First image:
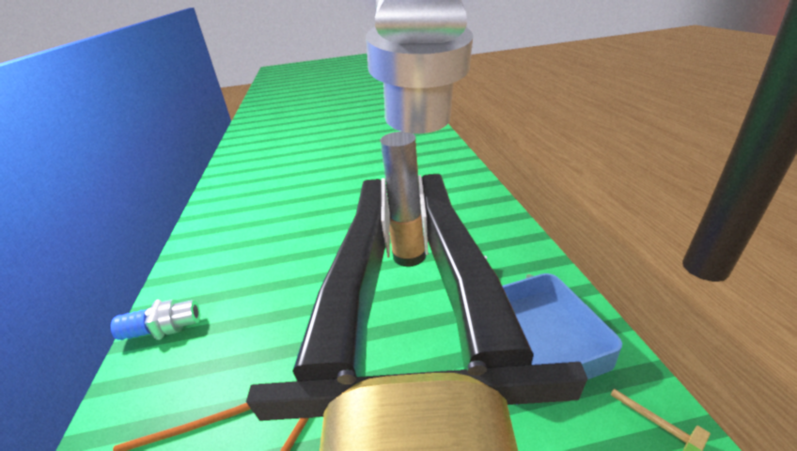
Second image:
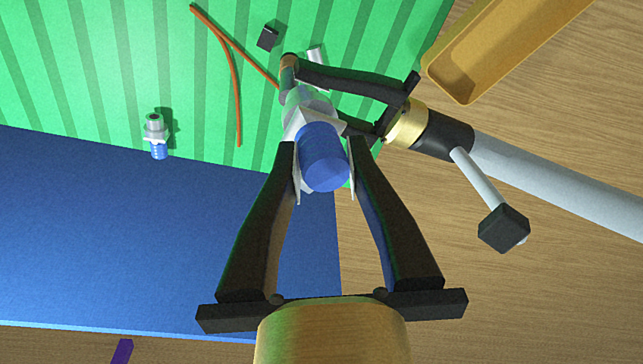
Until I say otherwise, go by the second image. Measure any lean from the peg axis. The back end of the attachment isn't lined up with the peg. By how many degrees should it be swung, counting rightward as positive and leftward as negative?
-8.6°
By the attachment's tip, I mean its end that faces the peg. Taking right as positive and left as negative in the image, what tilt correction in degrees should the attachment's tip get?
8.6°
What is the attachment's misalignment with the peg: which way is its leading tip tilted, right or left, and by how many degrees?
Left, 8.6 degrees
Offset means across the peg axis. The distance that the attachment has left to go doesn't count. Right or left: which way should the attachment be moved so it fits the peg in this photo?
left
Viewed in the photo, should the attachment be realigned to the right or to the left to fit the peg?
Left
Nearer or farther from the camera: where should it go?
farther
